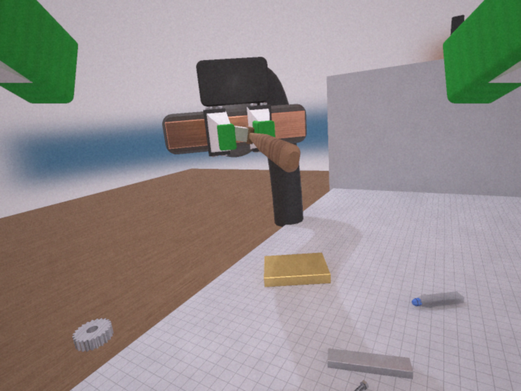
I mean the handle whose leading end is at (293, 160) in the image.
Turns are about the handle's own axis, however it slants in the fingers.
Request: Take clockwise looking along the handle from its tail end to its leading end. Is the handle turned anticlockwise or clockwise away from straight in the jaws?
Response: Anticlockwise

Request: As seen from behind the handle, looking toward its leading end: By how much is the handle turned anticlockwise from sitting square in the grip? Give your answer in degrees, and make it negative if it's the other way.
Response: 13
